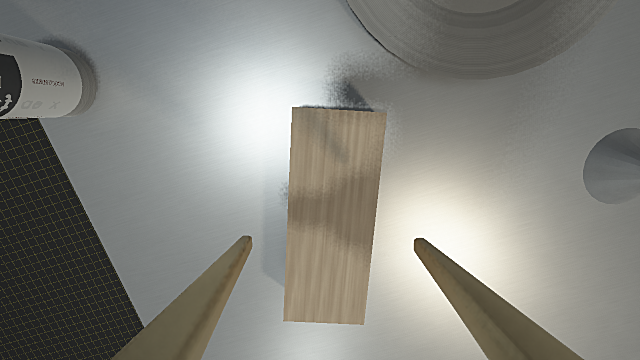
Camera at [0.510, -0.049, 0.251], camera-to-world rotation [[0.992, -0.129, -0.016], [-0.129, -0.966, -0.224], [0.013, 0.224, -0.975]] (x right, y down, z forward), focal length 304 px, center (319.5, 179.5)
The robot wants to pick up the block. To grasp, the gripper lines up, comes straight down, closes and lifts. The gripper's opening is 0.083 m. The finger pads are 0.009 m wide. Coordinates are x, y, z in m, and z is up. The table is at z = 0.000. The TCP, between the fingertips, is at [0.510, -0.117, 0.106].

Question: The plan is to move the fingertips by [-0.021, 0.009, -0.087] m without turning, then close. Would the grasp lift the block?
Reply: No
